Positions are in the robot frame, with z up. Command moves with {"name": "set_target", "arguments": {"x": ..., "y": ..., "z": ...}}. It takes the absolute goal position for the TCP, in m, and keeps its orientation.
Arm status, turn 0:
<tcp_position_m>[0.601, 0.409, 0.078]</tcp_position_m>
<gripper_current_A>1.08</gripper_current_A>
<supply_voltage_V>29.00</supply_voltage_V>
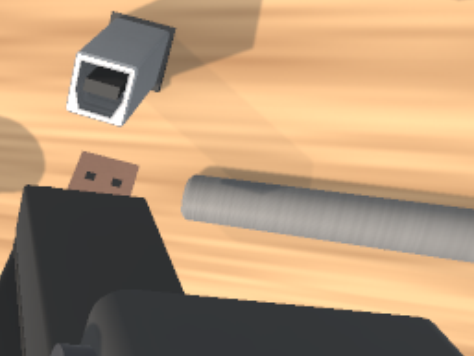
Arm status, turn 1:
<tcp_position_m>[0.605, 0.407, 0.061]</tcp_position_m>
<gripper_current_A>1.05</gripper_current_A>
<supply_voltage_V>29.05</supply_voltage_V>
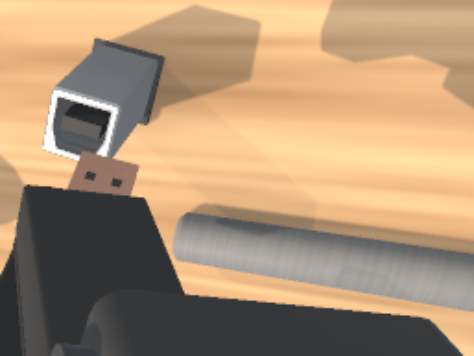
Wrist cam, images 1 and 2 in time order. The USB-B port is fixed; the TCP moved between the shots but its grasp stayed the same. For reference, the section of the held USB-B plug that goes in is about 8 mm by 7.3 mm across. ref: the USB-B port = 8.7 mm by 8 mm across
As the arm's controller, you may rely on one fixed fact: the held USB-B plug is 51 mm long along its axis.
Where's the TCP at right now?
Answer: [0.605, 0.407, 0.061]
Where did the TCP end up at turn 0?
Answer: [0.601, 0.409, 0.078]
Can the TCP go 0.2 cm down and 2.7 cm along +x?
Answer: {"name": "set_target", "arguments": {"x": 0.632, "y": 0.407, "z": 0.059}}
